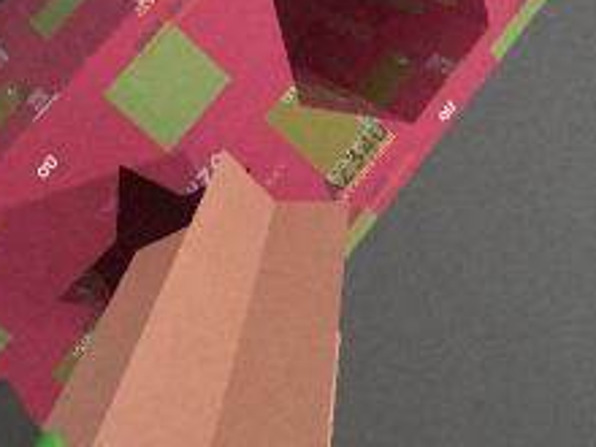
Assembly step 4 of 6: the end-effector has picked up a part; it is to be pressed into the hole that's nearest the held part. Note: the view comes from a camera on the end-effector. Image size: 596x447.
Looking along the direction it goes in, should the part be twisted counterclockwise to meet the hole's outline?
Yes.
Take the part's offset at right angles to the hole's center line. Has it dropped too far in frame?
No
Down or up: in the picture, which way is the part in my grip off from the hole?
up
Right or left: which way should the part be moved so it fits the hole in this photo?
left
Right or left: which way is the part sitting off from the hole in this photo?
right
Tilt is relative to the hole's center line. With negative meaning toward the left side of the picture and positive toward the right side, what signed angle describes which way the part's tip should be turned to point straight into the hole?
-28°
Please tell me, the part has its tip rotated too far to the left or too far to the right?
Too far to the right.
